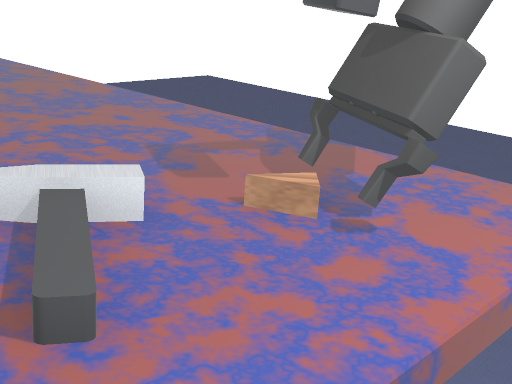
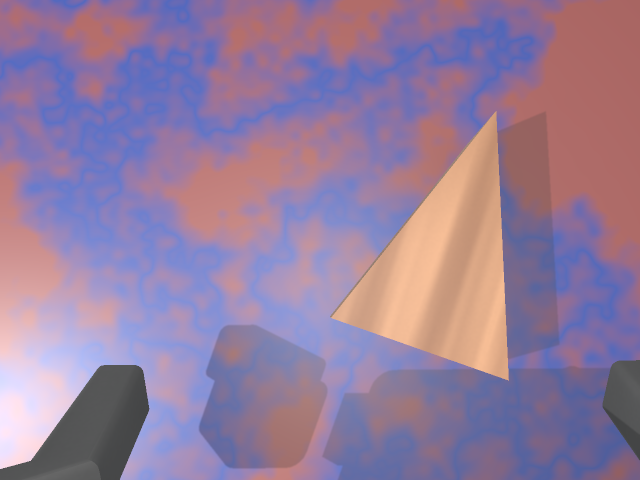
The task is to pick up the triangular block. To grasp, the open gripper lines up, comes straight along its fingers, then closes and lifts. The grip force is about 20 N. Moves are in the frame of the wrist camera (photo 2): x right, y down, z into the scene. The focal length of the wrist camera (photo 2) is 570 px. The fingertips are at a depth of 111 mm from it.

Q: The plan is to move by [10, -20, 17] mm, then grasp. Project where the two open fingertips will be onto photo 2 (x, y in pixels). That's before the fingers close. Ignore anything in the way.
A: [211, 280] and [609, 276]

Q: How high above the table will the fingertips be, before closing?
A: 10 mm

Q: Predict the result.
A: It's held firmly, and lifts cleanly.
